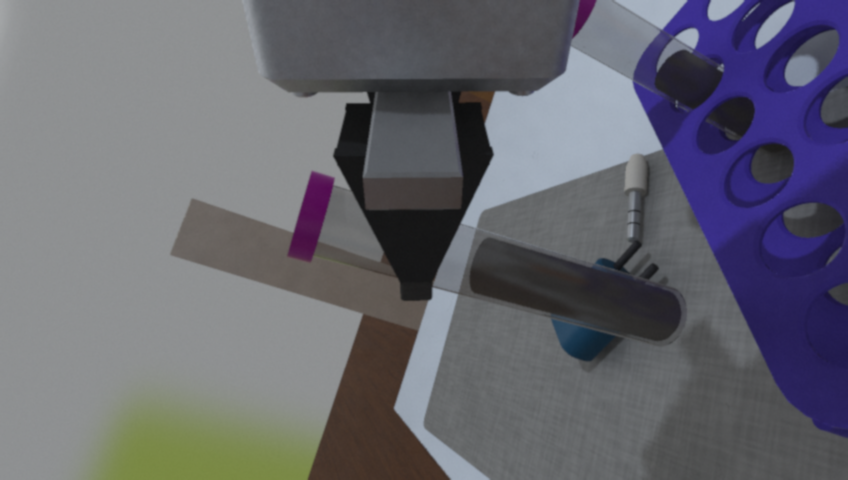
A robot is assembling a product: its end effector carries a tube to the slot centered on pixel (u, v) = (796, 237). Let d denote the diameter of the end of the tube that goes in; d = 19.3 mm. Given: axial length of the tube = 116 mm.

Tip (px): (664, 316)
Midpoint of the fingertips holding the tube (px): (416, 255)
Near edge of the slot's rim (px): (837, 248)
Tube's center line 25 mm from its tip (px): (597, 297)
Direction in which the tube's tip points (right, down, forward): [0.93, 0.27, 0.24]
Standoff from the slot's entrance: 10 mm
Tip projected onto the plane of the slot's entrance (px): (687, 325)
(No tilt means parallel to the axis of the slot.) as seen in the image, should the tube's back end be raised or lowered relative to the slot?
it should be raised.
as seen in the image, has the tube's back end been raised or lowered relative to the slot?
it's been lowered.
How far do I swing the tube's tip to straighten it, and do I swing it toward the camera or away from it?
2°, away from the camera
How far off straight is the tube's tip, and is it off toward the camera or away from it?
2°, toward the camera
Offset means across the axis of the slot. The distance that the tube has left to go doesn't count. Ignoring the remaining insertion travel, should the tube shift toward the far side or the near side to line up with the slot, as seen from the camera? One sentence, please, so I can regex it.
It should shift toward the near side.
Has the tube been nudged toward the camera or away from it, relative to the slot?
Away from it
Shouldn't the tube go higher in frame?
Yes
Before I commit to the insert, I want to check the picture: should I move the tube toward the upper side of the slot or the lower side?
Move it toward the upper side in the picture.
